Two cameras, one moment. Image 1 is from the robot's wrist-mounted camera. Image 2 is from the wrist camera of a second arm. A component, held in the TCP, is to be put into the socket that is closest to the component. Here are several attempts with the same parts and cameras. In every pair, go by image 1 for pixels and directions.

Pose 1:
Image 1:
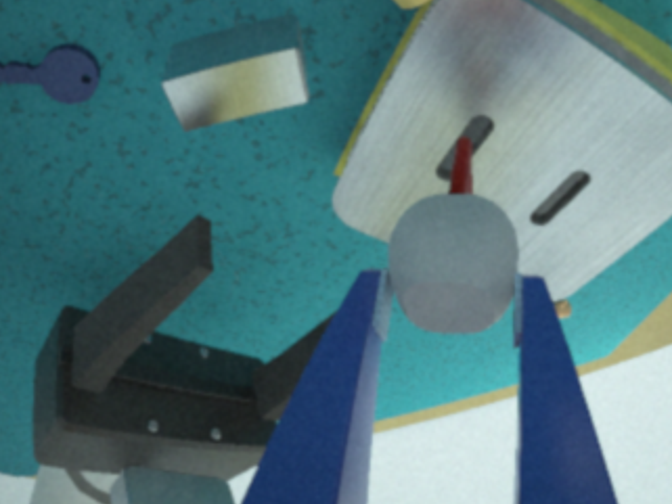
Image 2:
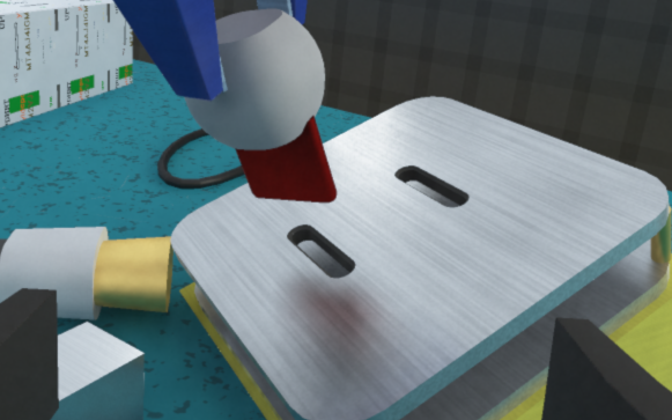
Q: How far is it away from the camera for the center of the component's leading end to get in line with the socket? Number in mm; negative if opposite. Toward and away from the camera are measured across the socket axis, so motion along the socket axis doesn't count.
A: 4.3
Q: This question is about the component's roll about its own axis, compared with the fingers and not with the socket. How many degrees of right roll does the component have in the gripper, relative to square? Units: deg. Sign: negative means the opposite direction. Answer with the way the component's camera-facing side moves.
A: 0
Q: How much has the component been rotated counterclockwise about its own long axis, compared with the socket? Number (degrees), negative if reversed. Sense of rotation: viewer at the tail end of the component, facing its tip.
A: 32
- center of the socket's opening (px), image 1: [463, 150]
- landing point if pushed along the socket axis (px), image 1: [469, 139]
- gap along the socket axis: 16.0 mm

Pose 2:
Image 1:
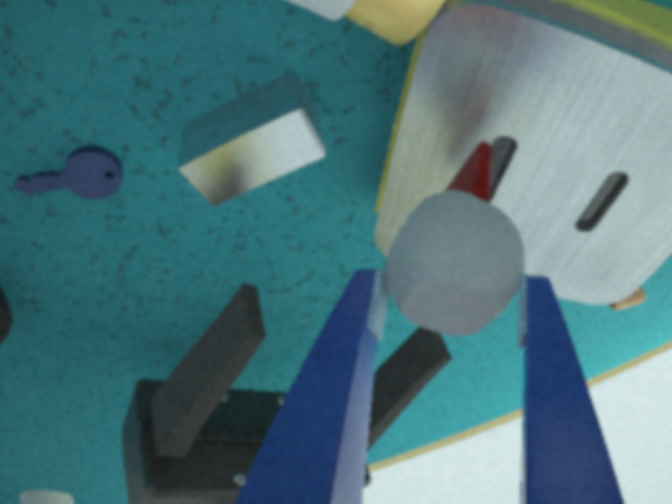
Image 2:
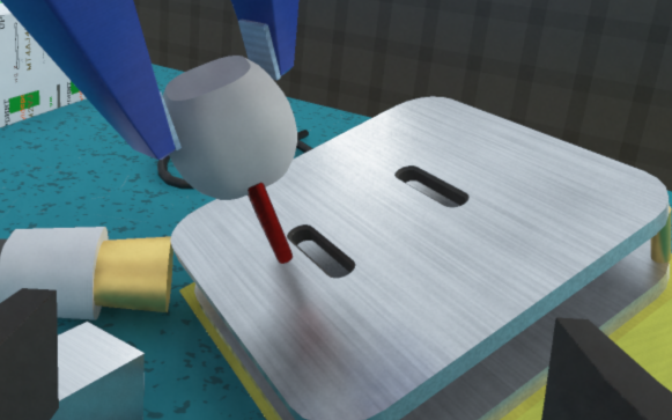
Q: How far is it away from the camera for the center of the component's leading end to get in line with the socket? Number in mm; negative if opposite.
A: 6.5
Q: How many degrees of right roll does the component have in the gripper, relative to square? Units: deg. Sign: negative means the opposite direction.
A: 30
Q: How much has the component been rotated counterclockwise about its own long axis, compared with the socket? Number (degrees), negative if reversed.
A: -12
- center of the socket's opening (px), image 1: [492, 172]
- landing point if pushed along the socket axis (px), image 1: [467, 155]
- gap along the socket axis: 7.6 mm
